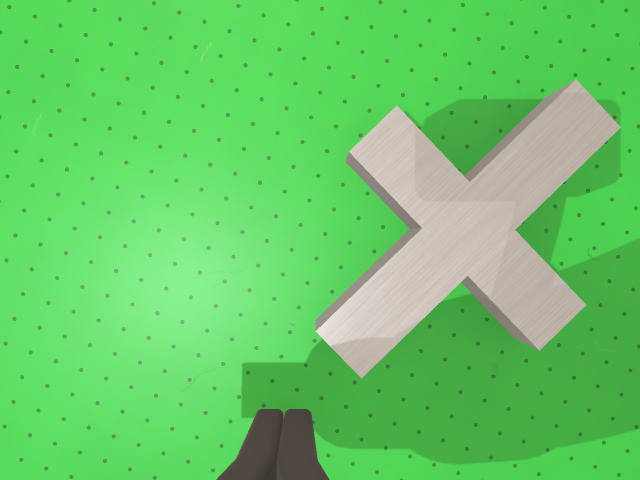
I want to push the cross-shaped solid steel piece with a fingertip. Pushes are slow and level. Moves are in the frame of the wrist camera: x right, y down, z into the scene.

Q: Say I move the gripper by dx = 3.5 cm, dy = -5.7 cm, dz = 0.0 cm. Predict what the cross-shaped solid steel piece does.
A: It slides, and turns clockwise by about 10° (seen from above).

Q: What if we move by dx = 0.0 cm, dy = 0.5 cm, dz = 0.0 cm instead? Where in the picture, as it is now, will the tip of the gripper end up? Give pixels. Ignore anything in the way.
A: [283, 439]
